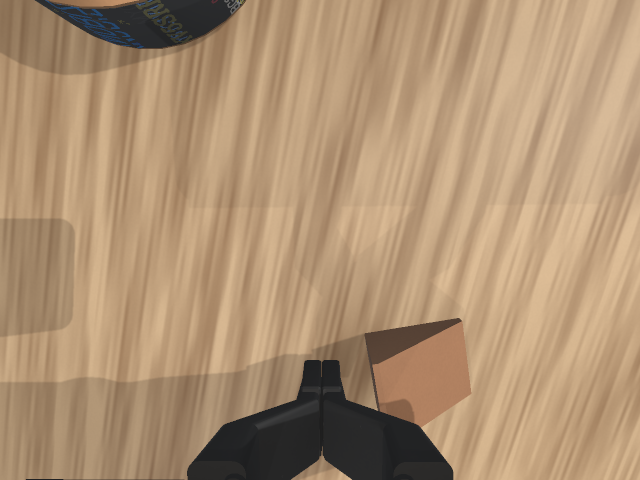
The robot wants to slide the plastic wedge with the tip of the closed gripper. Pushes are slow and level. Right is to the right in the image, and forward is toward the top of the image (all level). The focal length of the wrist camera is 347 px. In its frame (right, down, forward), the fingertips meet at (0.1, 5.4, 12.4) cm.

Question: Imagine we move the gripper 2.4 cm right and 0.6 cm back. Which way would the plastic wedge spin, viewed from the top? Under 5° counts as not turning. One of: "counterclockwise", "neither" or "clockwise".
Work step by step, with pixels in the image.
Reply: The push goes from (322, 390) to (389, 406).
In the image, it goes mostly right.
The center of mass is at (409, 375).
The push's line passes below the center of mass.
Pushing right, below the center of mass, turns it counterclockwise.
Answer: counterclockwise
